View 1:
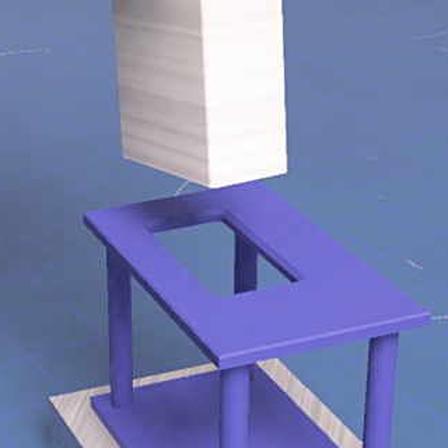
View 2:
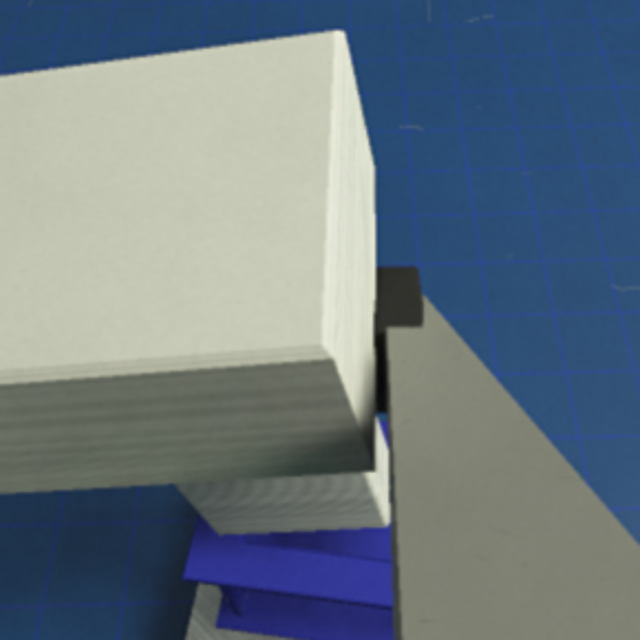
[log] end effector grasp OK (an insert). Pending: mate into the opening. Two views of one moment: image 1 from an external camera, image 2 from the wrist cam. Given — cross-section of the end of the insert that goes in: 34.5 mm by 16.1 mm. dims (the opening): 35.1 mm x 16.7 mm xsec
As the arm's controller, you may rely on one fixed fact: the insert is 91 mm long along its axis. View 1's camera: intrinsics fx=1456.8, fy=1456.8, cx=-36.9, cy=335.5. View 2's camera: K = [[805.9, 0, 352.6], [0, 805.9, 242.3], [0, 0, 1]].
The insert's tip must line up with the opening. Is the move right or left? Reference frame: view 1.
right
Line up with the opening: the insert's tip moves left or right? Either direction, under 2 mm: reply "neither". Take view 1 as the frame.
right
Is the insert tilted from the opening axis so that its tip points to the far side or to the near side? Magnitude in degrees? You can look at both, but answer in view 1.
near side, 8.2 degrees
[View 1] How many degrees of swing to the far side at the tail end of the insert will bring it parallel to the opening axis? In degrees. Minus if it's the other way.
-8.2
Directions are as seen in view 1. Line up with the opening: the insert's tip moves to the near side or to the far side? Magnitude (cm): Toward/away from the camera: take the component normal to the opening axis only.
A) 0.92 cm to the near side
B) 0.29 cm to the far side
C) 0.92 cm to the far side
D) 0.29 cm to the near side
D
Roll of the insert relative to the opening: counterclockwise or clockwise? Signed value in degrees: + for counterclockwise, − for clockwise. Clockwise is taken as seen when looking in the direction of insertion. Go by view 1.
7.1
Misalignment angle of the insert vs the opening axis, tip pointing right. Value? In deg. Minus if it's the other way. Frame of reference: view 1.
3.1
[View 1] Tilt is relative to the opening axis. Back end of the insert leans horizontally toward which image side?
Left
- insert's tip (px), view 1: (200, 163)
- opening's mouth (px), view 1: (219, 249)
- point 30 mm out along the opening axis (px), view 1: (221, 101)
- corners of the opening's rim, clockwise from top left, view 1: (144, 223), (220, 209), (301, 278), (218, 295)
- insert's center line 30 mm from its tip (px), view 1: (192, 3)
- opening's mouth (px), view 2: (328, 510)
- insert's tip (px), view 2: (302, 490)
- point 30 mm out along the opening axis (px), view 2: (321, 456)
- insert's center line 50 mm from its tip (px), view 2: (231, 364)
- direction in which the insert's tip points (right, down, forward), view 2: [0.17, 0.62, 0.77]
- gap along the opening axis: 1.67 cm
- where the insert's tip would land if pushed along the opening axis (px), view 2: (308, 517)
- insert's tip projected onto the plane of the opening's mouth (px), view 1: (200, 243)
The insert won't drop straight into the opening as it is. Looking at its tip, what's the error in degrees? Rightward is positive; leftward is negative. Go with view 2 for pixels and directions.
+8.1°
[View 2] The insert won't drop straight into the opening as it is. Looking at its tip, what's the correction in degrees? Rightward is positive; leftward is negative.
-8.1°
